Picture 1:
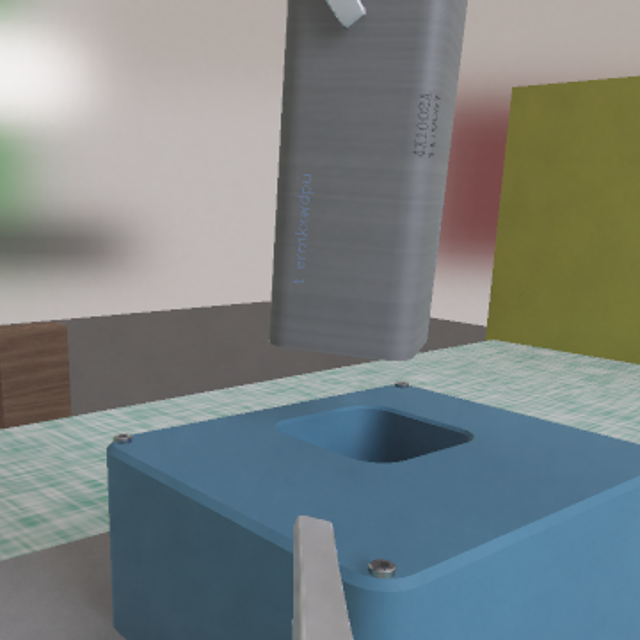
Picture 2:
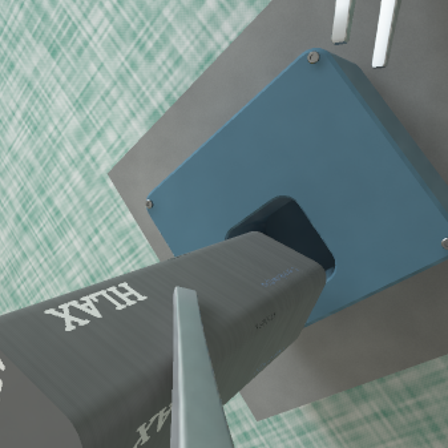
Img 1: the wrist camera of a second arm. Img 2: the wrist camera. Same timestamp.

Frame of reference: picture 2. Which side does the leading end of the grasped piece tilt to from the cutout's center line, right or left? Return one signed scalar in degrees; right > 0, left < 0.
2
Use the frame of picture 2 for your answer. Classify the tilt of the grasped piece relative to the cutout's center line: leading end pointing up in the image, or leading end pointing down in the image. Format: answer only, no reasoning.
Down
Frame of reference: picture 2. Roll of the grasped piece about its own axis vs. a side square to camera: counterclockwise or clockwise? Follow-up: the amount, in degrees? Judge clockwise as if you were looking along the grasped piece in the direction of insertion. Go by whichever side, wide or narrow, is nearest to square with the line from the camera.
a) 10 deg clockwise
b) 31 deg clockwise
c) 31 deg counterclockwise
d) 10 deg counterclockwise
c
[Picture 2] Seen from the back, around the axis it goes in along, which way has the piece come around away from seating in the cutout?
Counterclockwise
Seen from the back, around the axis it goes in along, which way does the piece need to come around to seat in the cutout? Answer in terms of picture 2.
Clockwise
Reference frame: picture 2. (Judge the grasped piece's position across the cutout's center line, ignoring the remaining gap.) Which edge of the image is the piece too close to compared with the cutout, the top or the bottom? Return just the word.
bottom
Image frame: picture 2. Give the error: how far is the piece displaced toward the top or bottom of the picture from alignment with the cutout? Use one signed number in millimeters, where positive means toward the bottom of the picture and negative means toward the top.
+8.3 mm
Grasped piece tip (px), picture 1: (350, 340)
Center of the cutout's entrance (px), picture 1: (373, 430)
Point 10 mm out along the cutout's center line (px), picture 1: (375, 395)
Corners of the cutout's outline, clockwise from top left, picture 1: (265, 424), (370, 402), (483, 436), (377, 466)
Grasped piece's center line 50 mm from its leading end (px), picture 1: (367, 153)
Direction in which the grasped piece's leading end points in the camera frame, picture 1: [-0.06, 0.95, 0.31]
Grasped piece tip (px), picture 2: (269, 287)
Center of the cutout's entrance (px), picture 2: (276, 253)
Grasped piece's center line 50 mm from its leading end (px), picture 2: (208, 323)
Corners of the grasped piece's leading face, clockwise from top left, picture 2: (247, 225), (332, 270), (292, 349), (217, 300)
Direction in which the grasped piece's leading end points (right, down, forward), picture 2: [0.60, -0.17, 0.78]
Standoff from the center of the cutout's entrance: 23.9 mm
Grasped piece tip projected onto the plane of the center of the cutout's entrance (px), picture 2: (289, 272)
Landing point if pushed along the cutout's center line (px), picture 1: (346, 421)
